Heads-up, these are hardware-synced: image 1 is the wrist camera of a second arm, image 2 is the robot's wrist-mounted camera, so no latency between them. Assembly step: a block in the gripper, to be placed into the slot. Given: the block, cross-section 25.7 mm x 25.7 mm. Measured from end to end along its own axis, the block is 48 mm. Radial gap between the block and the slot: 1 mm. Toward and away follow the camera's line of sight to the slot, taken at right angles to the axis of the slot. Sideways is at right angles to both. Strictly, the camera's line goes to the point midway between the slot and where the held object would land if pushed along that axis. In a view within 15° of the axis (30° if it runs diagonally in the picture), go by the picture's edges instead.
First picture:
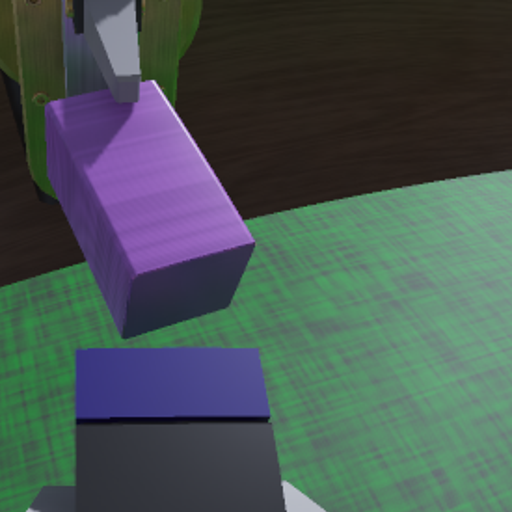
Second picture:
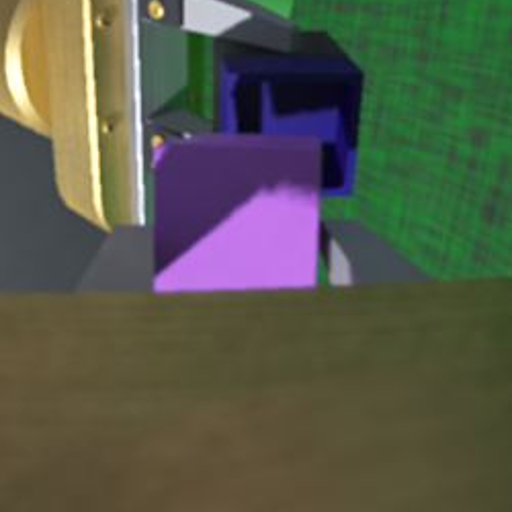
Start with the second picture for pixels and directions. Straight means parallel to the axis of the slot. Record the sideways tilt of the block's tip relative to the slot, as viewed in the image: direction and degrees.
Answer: Right, 4°
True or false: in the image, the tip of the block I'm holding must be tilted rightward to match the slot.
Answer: False
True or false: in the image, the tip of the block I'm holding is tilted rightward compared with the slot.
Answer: True
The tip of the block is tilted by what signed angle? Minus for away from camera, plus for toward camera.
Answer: -24°
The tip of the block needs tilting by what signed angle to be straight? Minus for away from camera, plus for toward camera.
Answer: +24°
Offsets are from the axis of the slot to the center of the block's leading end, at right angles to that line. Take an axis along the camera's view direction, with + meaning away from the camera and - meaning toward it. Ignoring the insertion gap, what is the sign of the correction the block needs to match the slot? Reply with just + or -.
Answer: -
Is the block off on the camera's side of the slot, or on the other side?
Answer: the other side
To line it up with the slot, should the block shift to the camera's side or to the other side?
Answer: the camera's side
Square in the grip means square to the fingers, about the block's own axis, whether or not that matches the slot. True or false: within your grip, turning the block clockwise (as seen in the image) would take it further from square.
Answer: True
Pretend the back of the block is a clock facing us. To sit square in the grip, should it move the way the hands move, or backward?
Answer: It should move backward, 2°.
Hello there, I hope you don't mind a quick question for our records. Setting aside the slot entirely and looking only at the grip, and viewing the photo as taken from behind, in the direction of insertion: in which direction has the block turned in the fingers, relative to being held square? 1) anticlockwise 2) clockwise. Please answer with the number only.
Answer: 2
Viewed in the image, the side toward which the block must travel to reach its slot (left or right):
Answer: Right
